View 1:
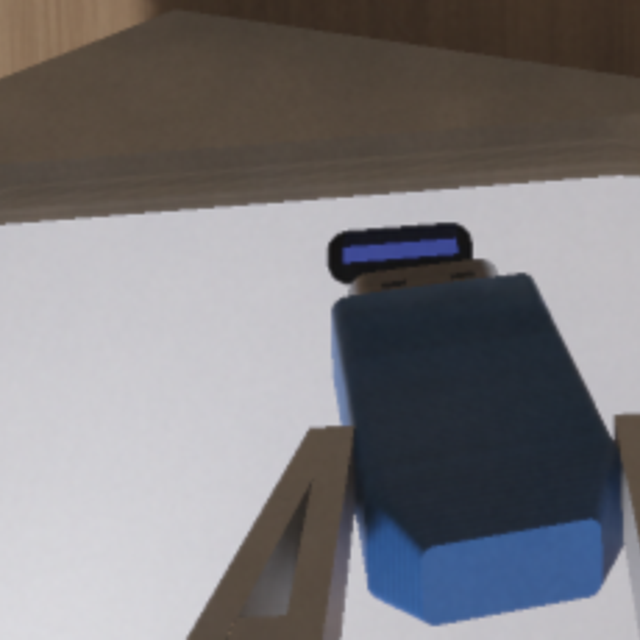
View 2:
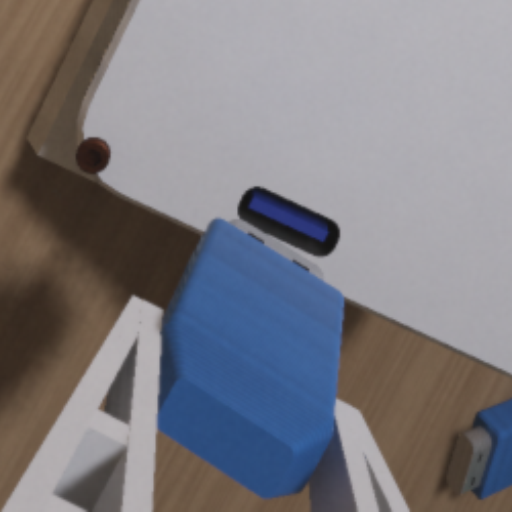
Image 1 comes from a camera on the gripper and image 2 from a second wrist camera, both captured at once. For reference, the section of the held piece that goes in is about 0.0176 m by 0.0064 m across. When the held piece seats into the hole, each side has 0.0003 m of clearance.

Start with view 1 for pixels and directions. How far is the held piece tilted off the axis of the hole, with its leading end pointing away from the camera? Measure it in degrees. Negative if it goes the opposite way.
+1
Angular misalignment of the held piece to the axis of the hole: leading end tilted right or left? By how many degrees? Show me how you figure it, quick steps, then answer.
Leading end at (423, 292)
30 mm back along its center line: (474, 451)
If it were straight, that would be at (414, 458)
The difference has a component of 59.6 px right
At about 10.83 px/mm, that's 59.6 / 10.83 = 5.5 mm
Its back end leans asin(5.5 / 30) = 11° that way, so its leading end points left
Answer: Left, 11°
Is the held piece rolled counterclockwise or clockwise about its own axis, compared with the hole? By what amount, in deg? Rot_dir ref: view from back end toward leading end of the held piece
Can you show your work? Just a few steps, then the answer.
Across its leading end, its midline runs from (346, 302) to (499, 282)
Matched to the hole, that would run from (346, 305) to (499, 279)
So it's rolled about 2° clockwise
Answer: Clockwise, 2°
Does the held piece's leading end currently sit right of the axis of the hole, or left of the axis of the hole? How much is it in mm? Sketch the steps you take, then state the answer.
Leading end at (423, 292), hole at (400, 253)
Gap along the axis ≈ 12.8 mm
Pushed straight in, it lands at (426, 239)
Its miss has a component of 25.7 px right
Scale that way ≈ 8.09 px/mm
Offset = 25.7 / 8.09 = 3.2 mm
Answer: Right, 3.2 mm
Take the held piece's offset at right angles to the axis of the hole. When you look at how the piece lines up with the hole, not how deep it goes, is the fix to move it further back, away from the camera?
Yes
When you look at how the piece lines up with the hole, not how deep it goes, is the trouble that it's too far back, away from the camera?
No
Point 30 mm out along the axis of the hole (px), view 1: (386, 395)
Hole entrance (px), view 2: (288, 221)
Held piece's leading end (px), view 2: (270, 260)
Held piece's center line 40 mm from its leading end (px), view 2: (232, 406)
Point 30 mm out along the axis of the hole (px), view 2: (304, 324)
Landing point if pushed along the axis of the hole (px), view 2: (266, 221)
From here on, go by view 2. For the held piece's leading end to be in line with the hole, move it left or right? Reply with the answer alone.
Right
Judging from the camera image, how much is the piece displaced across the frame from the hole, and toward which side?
3.7 mm toward the left
